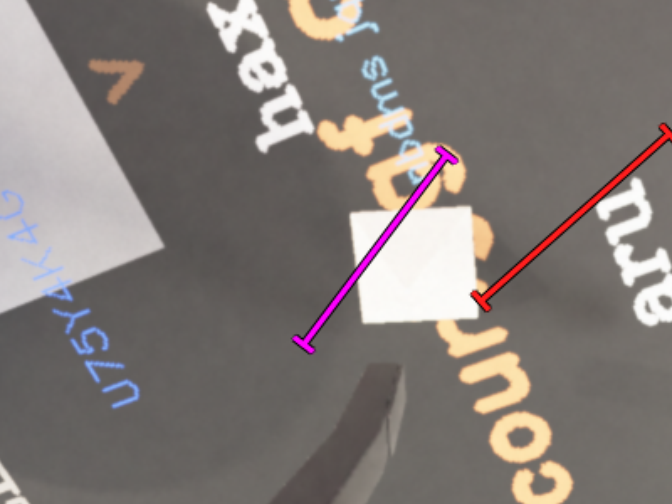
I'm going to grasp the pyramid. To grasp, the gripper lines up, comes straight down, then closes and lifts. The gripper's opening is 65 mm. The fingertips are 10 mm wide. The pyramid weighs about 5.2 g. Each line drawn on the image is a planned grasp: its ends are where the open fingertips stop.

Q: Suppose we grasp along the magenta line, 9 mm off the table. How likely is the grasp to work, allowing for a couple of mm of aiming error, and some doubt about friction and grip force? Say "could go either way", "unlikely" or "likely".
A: unlikely
